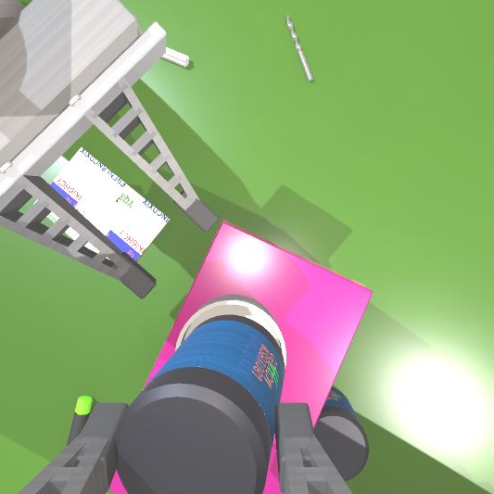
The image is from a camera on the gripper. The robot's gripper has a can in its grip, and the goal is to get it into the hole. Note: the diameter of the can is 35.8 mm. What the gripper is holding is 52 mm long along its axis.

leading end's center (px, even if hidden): (233, 363)
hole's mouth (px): (230, 356)
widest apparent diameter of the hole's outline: 106 px
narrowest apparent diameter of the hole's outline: 103 px
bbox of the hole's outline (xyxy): [179, 304, 282, 410]
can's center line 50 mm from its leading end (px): (187, 460)
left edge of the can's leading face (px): (188, 360)
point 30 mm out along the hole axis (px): (226, 382)
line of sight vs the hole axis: 14 deg

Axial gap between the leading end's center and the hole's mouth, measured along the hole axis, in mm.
Unclear from nearly end-on: roughly 0 to 15 mm. A look from the side would settle it.
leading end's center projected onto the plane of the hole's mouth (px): (233, 359)
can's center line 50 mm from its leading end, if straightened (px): (225, 422)
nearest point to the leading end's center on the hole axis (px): (229, 360)

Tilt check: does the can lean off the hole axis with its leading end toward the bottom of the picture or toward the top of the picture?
up

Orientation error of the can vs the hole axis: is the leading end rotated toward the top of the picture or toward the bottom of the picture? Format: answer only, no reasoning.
up

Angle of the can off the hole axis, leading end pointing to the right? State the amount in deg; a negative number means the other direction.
+10

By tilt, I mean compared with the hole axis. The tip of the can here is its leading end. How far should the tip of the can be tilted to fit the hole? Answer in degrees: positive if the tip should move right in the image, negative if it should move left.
-10°

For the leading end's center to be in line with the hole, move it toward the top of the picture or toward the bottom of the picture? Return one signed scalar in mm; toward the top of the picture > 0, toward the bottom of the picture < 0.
+1.0

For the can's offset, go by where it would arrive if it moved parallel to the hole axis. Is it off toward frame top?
No
